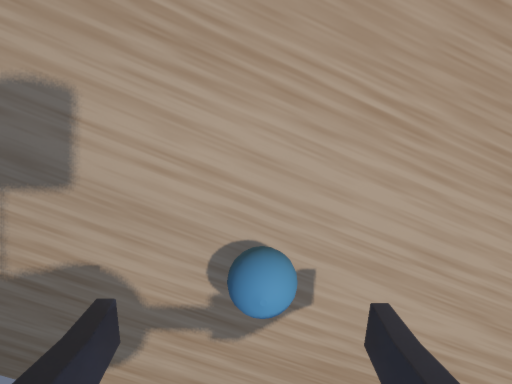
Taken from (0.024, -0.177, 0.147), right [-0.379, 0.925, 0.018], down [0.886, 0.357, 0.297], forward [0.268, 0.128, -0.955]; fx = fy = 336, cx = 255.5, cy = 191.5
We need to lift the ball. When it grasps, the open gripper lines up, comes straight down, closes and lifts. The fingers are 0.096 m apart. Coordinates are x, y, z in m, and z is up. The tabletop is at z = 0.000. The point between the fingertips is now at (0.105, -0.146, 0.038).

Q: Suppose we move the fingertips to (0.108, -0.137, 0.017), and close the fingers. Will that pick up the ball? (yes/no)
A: yes
